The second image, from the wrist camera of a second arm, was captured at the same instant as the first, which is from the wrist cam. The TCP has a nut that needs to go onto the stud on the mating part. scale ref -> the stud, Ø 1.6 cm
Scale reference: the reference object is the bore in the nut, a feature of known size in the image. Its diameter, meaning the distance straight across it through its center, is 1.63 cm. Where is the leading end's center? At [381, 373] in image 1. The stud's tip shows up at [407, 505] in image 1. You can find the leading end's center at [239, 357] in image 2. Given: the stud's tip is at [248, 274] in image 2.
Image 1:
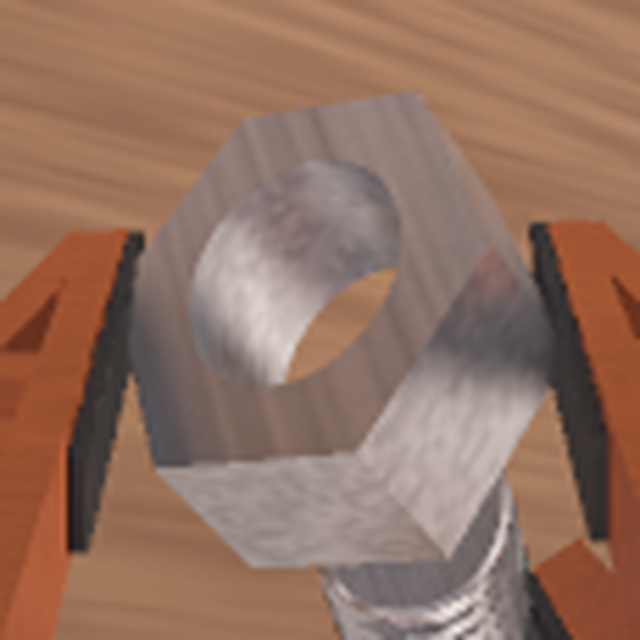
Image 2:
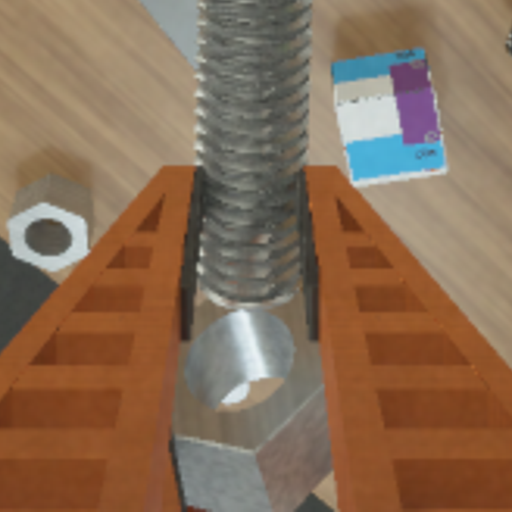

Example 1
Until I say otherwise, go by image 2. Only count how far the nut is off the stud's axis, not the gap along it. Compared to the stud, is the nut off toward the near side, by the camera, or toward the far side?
Toward the far side, 1.3 mm.

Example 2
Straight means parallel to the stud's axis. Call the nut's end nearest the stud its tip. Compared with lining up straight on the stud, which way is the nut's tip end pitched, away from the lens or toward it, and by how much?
Toward the lens, 8°

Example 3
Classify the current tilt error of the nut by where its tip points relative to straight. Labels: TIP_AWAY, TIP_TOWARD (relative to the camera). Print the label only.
TIP_TOWARD

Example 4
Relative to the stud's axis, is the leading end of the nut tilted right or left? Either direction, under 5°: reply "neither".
Left

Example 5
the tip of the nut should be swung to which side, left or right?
right

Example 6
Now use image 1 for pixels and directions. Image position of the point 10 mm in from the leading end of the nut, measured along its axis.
[317, 296]

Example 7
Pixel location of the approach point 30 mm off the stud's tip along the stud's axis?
[337, 259]

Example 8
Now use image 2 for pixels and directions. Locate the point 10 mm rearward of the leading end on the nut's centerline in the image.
[255, 409]

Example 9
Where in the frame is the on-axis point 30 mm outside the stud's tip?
[244, 460]

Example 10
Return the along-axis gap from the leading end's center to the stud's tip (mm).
14.3

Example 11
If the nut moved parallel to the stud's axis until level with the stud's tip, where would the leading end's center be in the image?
[241, 268]

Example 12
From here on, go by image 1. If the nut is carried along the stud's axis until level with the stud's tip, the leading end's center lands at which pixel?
[411, 482]

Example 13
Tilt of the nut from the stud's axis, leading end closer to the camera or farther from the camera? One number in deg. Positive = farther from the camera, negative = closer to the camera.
-5
